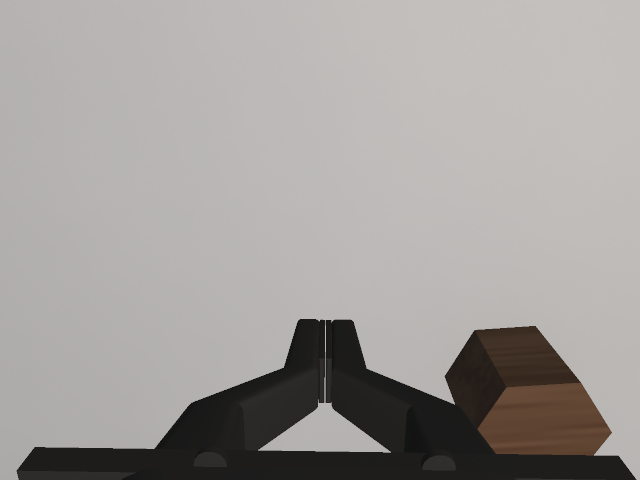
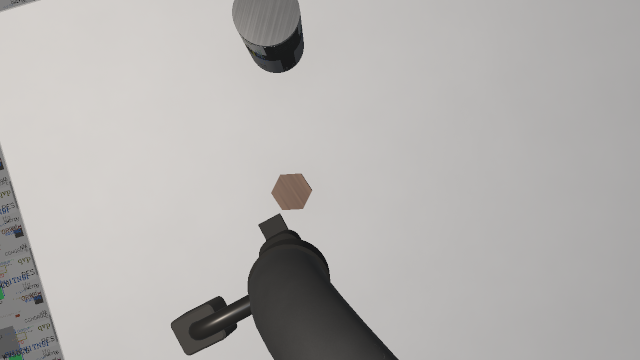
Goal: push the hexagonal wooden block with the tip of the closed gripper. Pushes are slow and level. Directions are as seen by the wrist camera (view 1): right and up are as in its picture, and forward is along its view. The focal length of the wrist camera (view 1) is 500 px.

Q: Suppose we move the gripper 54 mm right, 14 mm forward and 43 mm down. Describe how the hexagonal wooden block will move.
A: It slides, and turns counterclockwise by about 55° (seen from above).
